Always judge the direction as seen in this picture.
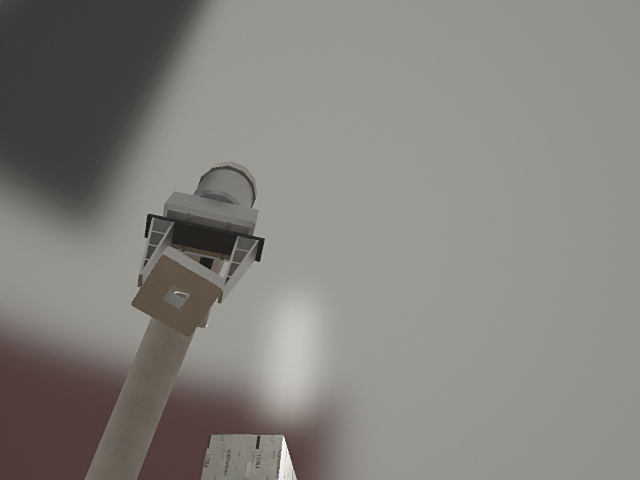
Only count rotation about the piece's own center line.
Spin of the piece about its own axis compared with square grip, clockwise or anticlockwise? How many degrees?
clockwise, 21°
